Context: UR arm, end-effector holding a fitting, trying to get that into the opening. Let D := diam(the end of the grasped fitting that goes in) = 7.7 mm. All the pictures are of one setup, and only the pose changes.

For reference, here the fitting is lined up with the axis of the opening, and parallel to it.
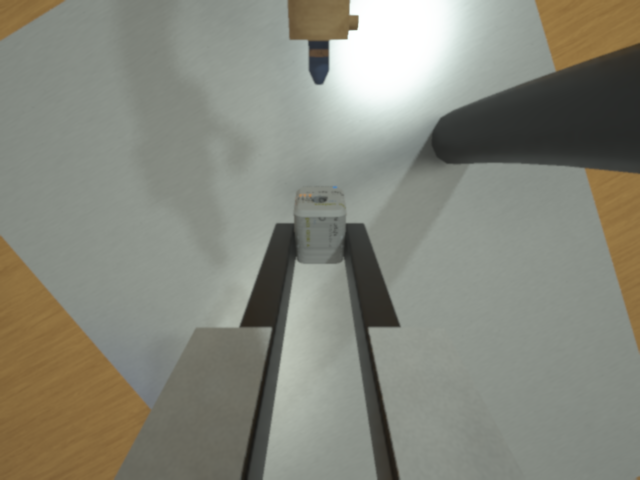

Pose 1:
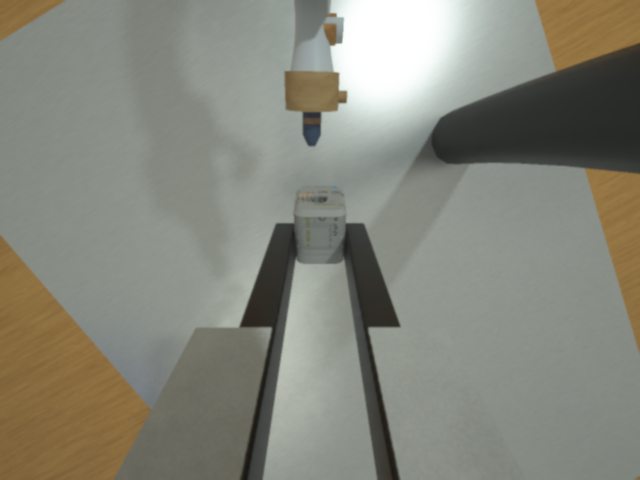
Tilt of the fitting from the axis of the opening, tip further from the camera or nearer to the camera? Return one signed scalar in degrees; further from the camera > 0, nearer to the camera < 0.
-7
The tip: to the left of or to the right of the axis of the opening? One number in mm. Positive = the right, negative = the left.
-3
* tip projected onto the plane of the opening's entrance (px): (312, 200)
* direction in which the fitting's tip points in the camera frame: [-0.02, 0.88, 0.48]

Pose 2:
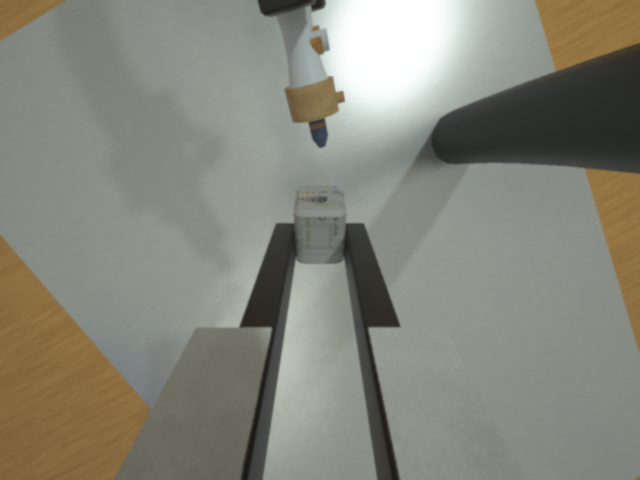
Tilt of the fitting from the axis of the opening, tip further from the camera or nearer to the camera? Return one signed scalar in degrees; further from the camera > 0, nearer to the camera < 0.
-1
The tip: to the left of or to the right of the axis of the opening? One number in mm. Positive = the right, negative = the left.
+1
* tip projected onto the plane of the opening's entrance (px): (321, 189)
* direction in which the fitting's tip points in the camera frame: [0.21, 0.81, 0.55]

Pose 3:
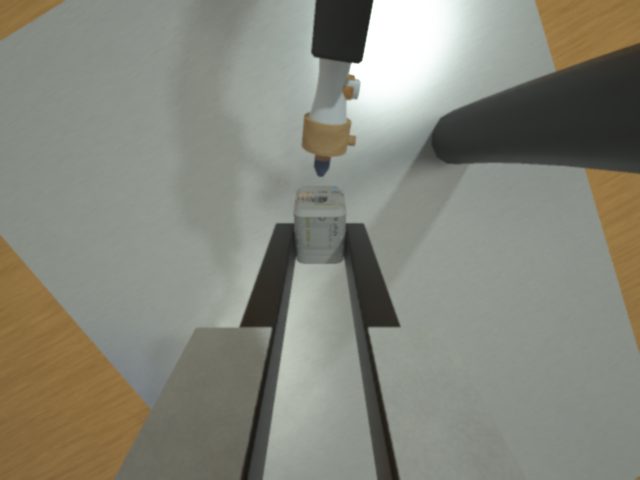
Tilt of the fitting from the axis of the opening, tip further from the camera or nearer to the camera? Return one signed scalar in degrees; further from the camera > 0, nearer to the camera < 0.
+2
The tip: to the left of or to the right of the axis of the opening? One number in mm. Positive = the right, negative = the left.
+1
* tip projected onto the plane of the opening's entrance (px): (320, 190)
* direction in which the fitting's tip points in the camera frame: [-0.12, 0.79, 0.61]

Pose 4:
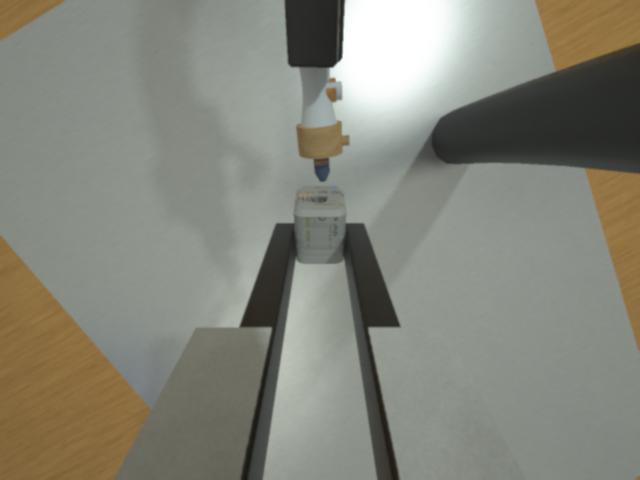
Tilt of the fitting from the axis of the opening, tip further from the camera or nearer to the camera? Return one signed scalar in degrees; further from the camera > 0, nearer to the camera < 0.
-4
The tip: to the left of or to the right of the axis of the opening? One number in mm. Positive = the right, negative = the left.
+2
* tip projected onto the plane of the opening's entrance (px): (322, 189)
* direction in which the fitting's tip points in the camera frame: [0.07, 0.85, 0.51]

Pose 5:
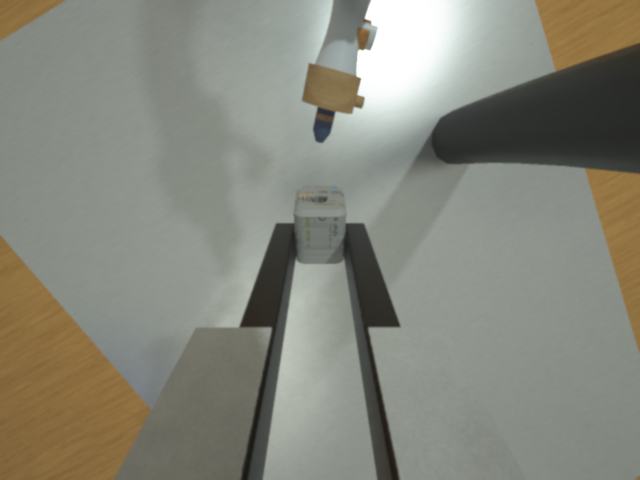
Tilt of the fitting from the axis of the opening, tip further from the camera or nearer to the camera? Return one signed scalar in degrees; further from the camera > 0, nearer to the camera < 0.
-6
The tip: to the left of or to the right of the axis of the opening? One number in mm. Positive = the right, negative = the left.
0
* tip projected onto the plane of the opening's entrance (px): (319, 199)
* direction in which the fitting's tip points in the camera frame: [-0.23, 0.85, 0.48]

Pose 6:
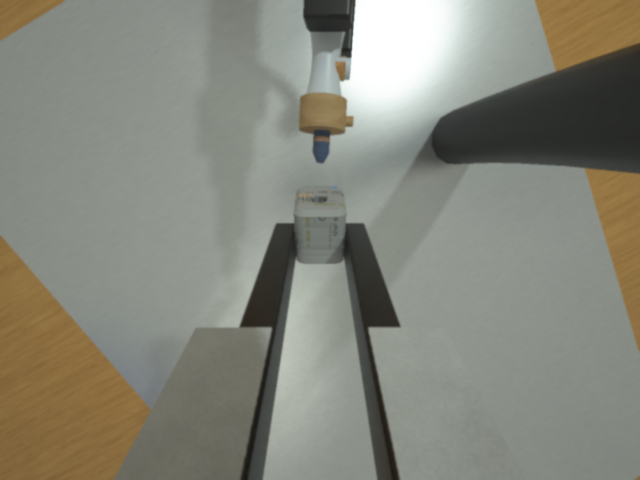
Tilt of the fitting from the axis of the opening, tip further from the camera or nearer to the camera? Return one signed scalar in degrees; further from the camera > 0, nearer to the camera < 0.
-25
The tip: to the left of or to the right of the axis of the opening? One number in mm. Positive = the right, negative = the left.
+1
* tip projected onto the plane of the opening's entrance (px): (320, 195)
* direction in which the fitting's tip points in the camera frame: [-0.06, 0.98, 0.18]

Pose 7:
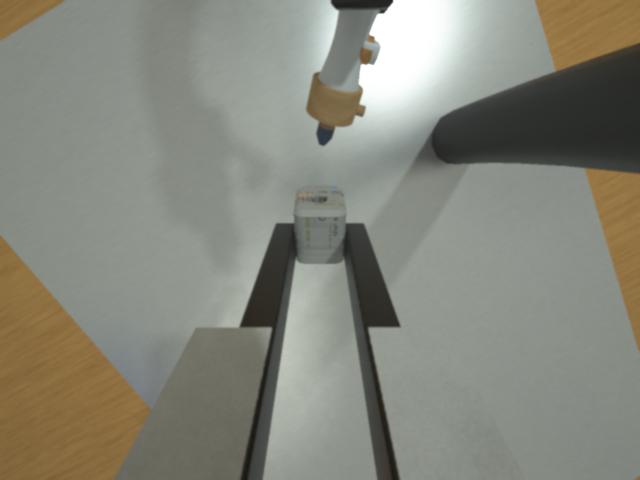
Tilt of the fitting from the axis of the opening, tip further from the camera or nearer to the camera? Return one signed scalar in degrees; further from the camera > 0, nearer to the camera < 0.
+11
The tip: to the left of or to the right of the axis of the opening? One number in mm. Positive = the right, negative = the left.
+1
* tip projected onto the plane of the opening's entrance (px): (321, 190)
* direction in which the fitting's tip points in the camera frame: [-0.24, 0.67, 0.70]
